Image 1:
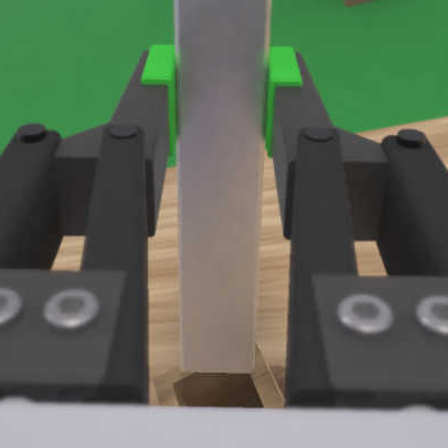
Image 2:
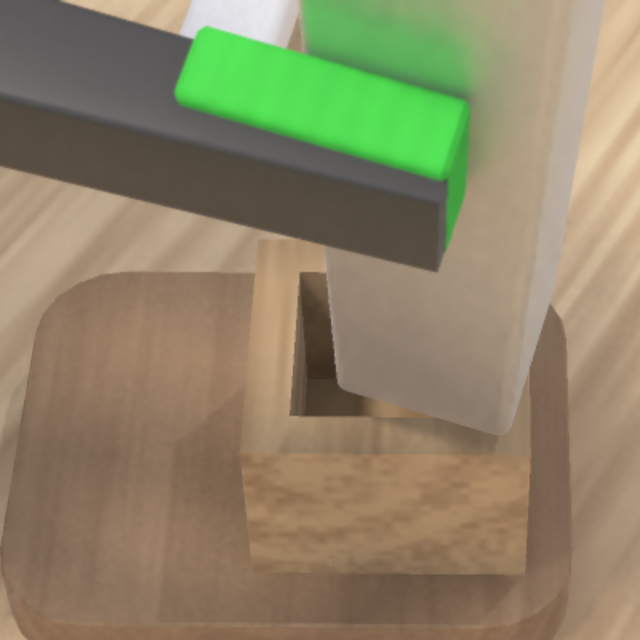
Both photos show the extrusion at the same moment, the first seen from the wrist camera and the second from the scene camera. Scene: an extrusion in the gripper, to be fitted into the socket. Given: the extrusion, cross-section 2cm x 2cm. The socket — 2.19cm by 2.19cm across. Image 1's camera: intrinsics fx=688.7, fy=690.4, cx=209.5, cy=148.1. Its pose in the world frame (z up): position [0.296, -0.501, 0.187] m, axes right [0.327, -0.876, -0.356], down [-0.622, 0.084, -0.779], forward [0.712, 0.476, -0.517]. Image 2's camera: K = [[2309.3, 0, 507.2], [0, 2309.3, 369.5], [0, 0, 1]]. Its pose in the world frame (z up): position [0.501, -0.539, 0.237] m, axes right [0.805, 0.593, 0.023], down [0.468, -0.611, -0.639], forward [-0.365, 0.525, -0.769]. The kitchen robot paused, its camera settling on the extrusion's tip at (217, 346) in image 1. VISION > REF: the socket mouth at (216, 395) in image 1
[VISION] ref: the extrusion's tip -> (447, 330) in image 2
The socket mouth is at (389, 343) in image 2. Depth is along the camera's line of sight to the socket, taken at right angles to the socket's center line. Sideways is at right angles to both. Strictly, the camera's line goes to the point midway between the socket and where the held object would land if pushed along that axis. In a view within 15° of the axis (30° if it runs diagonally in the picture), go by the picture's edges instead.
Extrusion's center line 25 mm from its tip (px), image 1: (218, 273)
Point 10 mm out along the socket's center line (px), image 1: (203, 373)
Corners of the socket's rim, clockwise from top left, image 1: (172, 383), (239, 349), (264, 407), (190, 445)
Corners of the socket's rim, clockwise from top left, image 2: (299, 272), (483, 274), (483, 418), (289, 416)
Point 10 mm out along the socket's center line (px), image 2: (387, 285)
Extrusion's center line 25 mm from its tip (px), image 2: (450, 252)
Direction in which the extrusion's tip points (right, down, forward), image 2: [-0.04, 0.30, 0.95]
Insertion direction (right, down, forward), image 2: [-0.02, 0.64, 0.77]
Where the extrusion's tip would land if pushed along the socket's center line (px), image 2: (446, 385)
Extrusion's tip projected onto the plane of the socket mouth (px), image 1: (229, 367)

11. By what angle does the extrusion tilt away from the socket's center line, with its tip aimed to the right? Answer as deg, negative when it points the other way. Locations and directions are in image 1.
-22

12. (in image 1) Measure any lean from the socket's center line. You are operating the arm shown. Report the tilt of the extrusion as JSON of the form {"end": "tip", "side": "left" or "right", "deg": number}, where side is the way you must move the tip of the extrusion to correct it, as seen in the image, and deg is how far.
{"end": "tip", "side": "right", "deg": 22}

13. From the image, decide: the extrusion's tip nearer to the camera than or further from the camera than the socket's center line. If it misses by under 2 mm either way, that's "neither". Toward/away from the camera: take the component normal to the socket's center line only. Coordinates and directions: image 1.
Further

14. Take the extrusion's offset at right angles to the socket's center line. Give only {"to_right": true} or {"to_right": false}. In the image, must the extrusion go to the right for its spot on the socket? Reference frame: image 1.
{"to_right": false}

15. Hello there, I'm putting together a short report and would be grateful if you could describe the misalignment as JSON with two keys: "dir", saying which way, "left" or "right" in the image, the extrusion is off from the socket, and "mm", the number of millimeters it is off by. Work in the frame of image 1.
{"dir": "right", "mm": 7.0}

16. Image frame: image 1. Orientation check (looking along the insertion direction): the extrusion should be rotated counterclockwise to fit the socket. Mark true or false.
True

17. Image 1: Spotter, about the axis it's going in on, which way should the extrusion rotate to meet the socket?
Counterclockwise

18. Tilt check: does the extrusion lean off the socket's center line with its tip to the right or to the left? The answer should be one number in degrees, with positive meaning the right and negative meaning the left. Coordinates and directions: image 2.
0

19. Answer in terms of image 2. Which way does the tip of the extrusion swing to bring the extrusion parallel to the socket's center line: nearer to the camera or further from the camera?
Nearer

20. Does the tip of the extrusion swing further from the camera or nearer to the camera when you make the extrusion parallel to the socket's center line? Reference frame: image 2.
Nearer
